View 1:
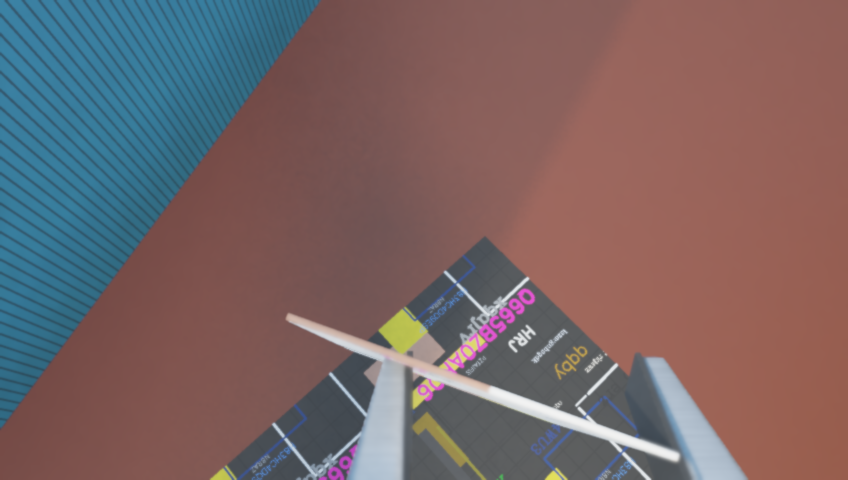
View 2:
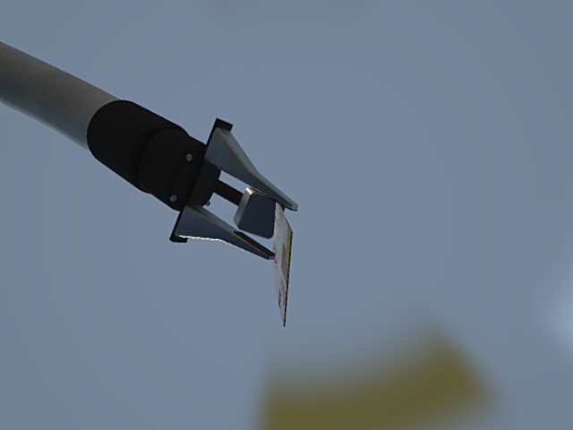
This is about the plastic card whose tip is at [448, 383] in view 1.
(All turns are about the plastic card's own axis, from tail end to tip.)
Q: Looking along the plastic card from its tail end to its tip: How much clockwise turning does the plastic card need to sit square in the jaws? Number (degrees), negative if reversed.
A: -19
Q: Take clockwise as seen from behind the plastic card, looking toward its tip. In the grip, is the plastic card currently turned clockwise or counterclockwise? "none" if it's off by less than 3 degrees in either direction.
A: clockwise
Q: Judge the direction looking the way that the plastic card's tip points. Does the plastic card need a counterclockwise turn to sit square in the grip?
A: yes
